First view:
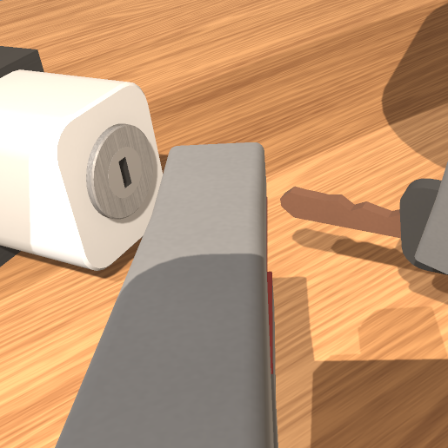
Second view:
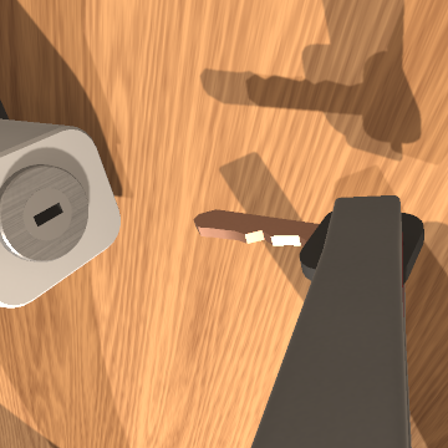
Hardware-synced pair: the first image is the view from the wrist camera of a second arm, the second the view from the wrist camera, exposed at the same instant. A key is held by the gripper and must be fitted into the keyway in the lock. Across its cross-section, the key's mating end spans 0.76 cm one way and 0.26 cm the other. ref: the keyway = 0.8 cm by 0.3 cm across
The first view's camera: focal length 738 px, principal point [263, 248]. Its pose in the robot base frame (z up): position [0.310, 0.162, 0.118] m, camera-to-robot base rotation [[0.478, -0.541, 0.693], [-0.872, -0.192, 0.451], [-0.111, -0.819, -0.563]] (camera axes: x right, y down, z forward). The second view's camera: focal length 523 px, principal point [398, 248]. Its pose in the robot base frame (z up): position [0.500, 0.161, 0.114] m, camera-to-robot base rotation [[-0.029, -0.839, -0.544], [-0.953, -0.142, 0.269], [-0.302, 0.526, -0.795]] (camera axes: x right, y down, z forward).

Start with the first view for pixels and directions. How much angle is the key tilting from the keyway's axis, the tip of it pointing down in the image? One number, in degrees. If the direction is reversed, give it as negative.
0

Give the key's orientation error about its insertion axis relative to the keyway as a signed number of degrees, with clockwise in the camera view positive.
-5°

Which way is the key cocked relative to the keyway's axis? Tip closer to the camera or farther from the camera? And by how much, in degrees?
0°

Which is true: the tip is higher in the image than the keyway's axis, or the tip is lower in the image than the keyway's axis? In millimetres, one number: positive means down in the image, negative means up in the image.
-1

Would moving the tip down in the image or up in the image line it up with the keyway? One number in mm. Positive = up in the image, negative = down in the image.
-1

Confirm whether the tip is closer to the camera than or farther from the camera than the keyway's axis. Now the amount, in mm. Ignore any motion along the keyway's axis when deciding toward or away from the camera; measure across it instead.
Farther, 4 mm

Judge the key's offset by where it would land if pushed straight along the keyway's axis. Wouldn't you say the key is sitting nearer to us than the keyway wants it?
No
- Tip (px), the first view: [283, 199]
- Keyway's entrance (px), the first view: [125, 172]
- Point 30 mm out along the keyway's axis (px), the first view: [221, 190]
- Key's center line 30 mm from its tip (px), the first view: [402, 221]
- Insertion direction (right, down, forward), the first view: [-0.87, -0.19, 0.45]
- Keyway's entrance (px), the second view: [48, 214]
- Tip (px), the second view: [197, 221]
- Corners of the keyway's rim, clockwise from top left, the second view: [32, 216], [59, 202], [63, 212], [37, 227]
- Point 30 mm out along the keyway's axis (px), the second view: [144, 229]
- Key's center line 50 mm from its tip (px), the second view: [402, 251]
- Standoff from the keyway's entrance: 45 mm
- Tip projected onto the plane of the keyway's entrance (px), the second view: [49, 198]
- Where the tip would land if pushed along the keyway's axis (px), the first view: [134, 172]
